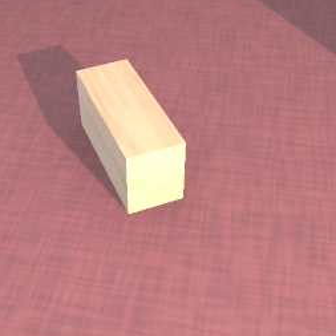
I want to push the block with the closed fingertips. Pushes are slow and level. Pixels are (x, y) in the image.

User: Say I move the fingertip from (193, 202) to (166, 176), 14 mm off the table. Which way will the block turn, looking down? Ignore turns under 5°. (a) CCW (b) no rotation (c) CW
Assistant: b
